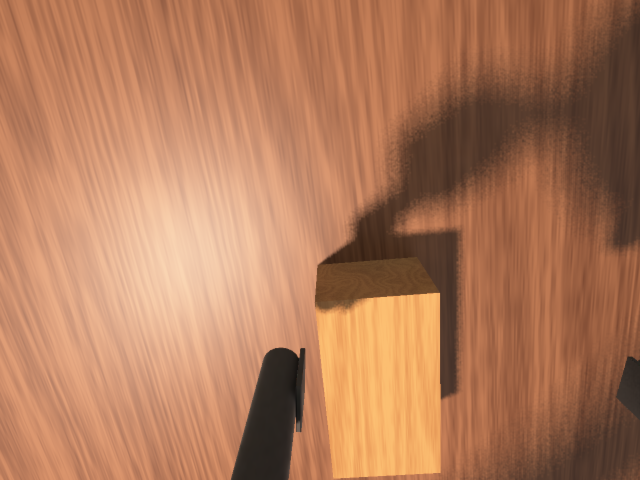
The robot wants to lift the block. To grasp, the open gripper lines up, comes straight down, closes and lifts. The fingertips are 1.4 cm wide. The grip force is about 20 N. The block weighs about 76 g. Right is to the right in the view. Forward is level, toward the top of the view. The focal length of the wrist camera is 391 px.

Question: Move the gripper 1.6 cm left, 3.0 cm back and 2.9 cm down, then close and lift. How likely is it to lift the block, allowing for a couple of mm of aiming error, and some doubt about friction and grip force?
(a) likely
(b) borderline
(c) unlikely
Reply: b

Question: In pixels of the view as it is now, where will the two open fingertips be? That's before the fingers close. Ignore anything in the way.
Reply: (268, 390) and (504, 396)

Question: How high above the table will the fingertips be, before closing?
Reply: 3.6 cm

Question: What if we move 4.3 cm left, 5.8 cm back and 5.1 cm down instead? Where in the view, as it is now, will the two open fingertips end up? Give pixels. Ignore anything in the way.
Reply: (218, 409) and (414, 415)

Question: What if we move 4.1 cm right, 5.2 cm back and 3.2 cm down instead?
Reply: (413, 433) and (638, 439)
